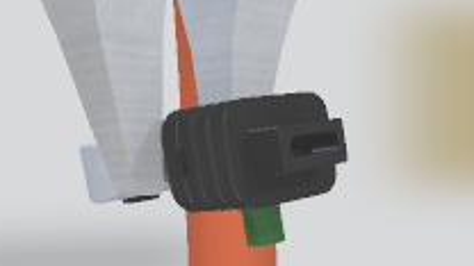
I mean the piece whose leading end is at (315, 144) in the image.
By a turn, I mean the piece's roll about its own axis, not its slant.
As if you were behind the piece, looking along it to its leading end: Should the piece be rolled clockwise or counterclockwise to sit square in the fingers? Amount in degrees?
7.6° counterclockwise

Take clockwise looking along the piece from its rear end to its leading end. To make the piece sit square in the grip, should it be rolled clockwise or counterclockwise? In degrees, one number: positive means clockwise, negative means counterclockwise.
-7.6

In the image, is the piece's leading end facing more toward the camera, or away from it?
toward
